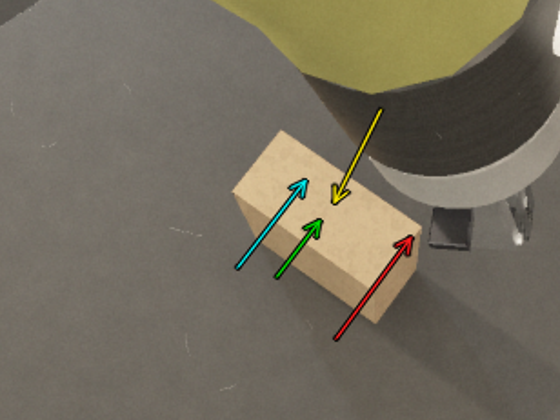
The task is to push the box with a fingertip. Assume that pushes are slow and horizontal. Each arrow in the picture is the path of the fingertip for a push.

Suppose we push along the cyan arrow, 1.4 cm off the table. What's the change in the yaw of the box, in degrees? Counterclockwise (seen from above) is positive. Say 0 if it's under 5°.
-50
